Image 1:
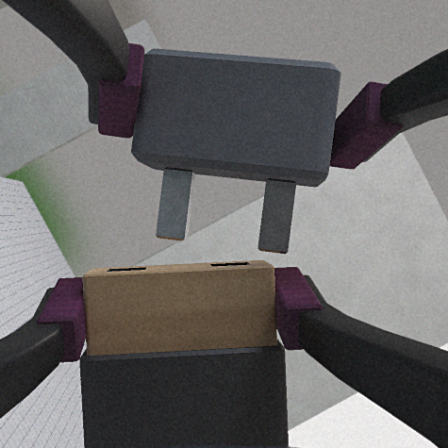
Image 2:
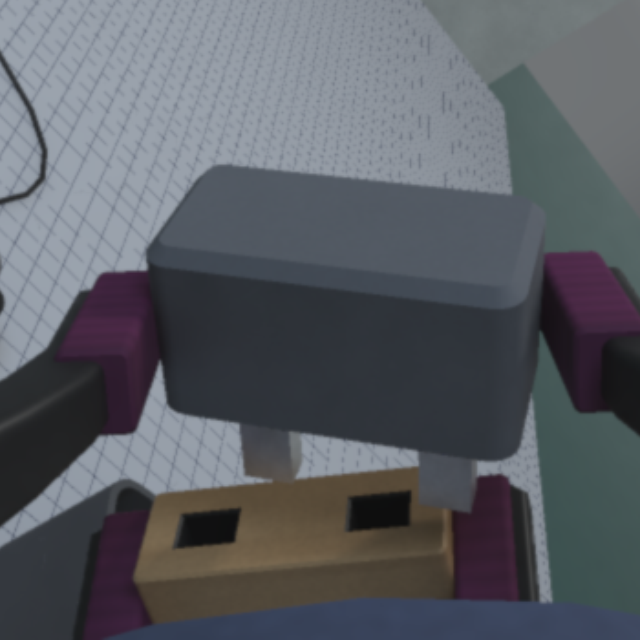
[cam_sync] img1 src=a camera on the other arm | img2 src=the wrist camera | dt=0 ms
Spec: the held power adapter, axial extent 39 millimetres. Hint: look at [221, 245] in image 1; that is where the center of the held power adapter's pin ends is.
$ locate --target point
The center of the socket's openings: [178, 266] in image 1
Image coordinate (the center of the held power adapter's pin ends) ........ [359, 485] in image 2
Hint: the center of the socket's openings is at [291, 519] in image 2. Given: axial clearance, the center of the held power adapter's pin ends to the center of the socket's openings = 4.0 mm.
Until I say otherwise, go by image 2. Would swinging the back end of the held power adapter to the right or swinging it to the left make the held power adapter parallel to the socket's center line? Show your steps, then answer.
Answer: Leading end at [359, 485]
30 mm back along its center line: [351, 285]
If it were straight, that would be at [305, 292]
The difference has a component of 45.5 px to the right
At about 9.08 px/mm, that's 45.5 / 9.08 = 5.0 mm
Its back end leans asin(5.0 / 30) = 10° that way, so its leading end points to the left
Answer: Left
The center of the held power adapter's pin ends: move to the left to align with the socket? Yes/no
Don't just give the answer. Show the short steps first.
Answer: Leading end at [359, 485], socket at [291, 519]
Gap along the axis ≈ 4.0 mm
Pushed straight in, it lands at [365, 508]
Its miss has a component of 74.2 px to the right
Scale that way ≈ 8.09 px/mm
Offset = 74.2 / 8.09 = 9.2 mm
Answer: Yes
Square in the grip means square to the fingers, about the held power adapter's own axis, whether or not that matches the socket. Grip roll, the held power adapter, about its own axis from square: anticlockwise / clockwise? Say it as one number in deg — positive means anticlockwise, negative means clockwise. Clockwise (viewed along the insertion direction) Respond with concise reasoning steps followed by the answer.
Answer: Across its leading end, its midline runs from [250, 467] to [473, 503]
Square in the fingers, that would run from [243, 490] to [474, 479]
So it's rolled about 16° clockwise
Answer: -16
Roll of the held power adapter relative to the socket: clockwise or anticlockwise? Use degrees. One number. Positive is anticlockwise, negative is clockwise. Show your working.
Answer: Across its leading end, its midline runs from [250, 467] to [473, 503]
Matched to the socket, that would run from [244, 483] to [475, 487]
So it's rolled about 11° clockwise
Answer: -11
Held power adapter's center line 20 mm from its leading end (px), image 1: [232, 153]
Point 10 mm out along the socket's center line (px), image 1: [176, 219]
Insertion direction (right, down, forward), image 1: [0.05, 1.00, 0.05]
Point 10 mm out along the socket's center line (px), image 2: [273, 462]
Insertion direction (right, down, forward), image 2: [0.19, 0.84, 0.51]
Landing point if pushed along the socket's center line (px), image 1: [222, 264]
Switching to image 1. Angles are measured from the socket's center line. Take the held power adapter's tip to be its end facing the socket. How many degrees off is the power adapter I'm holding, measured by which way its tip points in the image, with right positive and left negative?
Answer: -10°
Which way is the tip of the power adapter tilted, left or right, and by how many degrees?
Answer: Left, 10 degrees
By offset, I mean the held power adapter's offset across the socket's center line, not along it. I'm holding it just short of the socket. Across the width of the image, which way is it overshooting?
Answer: To the right.
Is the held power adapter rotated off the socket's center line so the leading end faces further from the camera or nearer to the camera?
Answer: Nearer
